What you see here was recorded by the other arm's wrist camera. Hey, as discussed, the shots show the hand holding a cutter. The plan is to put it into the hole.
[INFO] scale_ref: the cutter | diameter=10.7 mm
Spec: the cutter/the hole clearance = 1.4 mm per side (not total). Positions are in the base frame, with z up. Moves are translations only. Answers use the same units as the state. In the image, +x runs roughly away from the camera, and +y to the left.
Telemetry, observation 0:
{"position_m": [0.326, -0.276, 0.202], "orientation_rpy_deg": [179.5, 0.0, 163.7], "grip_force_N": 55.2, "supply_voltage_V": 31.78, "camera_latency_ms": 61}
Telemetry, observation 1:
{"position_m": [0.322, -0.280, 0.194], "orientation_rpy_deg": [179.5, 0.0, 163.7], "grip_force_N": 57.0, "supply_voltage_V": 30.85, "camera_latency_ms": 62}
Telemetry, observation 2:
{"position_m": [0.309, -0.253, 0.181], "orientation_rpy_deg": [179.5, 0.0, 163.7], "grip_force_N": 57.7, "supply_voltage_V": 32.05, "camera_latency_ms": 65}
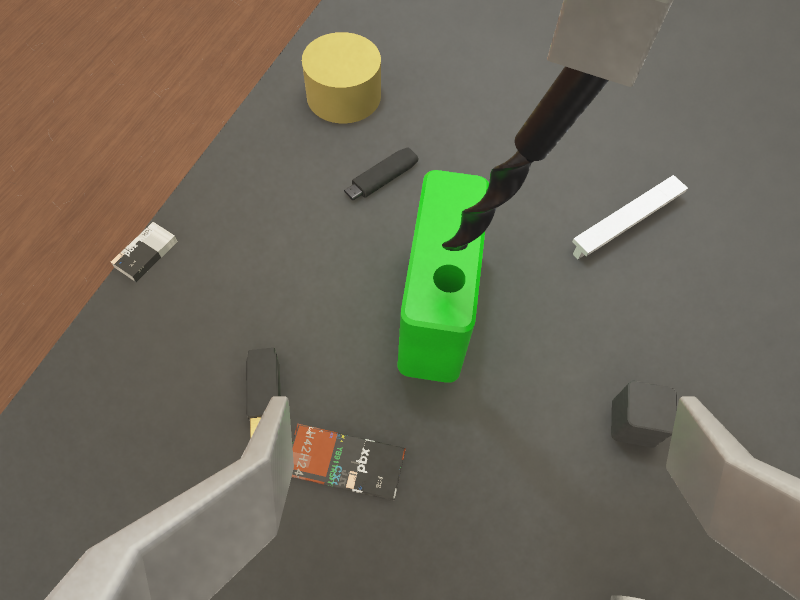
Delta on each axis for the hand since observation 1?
[-0.013, 0.027, -0.013]

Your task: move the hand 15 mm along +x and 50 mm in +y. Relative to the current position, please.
[0.015, 0.050, 0.000]
